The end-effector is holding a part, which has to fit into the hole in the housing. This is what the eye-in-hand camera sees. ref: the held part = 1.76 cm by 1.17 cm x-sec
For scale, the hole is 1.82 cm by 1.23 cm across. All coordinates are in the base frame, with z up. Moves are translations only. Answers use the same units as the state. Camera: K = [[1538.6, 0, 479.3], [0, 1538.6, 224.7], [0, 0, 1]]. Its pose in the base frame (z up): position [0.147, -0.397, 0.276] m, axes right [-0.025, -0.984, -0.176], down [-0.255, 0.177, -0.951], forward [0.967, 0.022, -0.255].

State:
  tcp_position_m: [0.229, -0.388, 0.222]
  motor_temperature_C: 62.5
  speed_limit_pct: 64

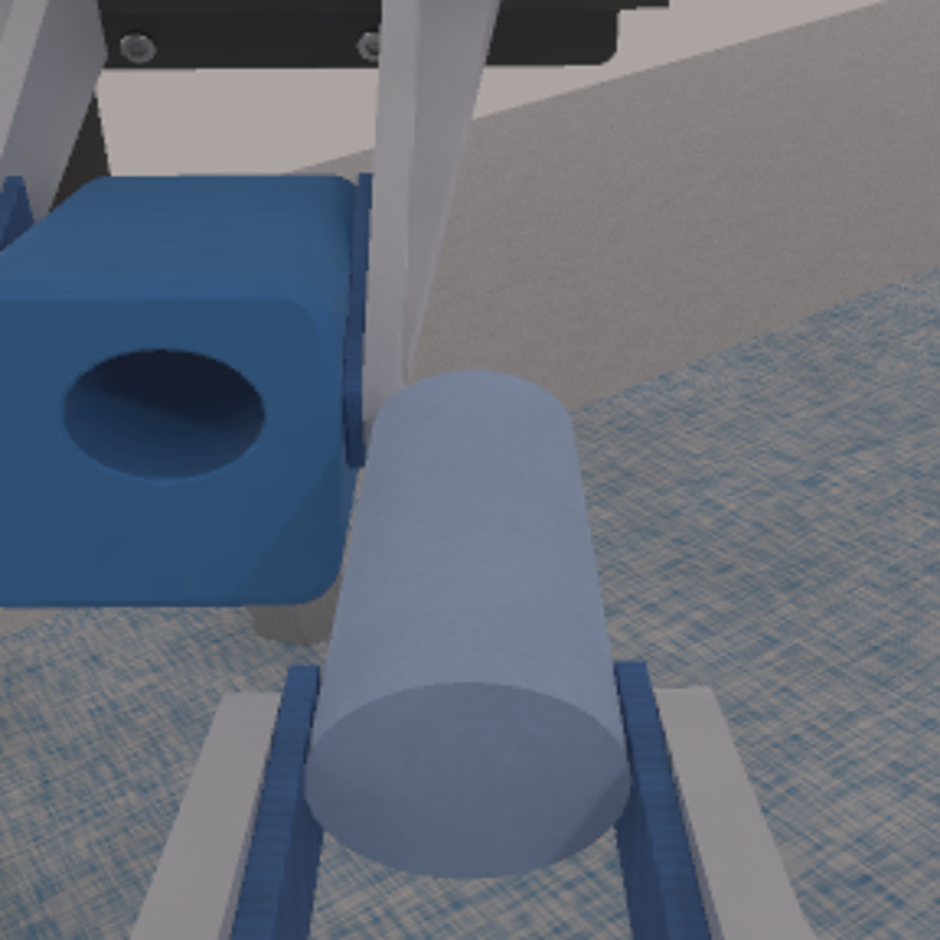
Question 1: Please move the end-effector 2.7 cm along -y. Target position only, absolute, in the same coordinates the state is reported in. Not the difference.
[0.229, -0.415, 0.222]
